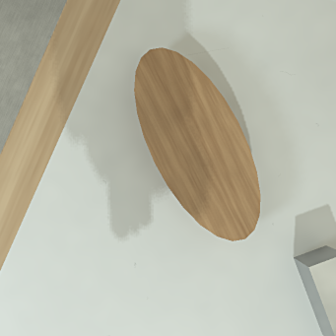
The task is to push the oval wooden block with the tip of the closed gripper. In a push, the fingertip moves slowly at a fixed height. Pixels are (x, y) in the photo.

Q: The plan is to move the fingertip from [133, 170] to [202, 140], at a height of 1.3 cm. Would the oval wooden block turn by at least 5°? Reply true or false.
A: false
